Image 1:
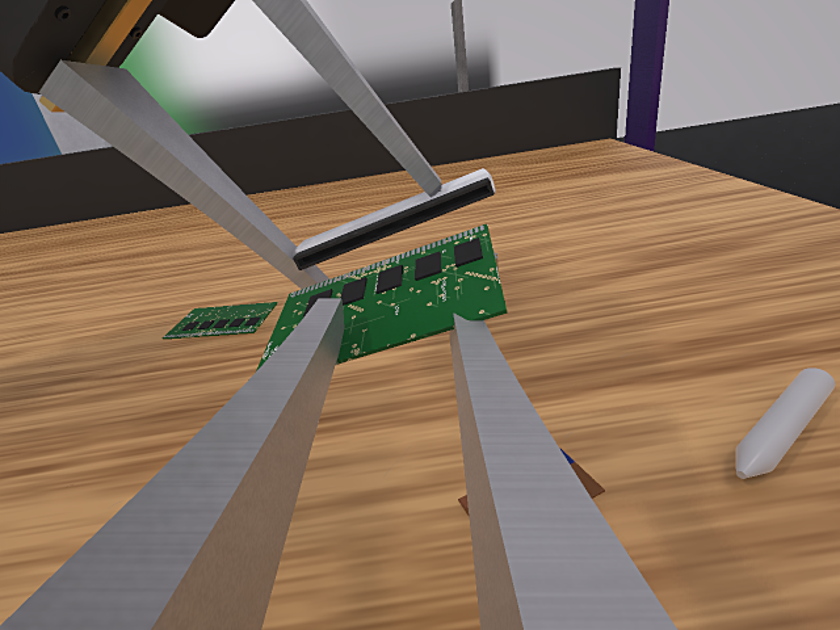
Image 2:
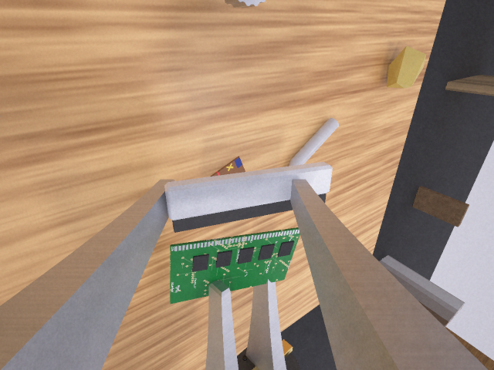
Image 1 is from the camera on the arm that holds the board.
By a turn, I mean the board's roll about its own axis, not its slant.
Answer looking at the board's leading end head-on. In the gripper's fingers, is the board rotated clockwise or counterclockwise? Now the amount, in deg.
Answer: clockwise, 22.4°

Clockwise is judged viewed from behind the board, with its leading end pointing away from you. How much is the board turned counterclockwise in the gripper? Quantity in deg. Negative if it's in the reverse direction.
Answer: 22.4

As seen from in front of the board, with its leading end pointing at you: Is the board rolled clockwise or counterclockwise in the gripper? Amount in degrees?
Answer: clockwise, 22.4°

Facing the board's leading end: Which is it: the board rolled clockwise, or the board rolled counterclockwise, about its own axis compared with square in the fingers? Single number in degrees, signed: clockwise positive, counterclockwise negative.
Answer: 22.4

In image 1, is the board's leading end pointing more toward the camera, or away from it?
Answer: away
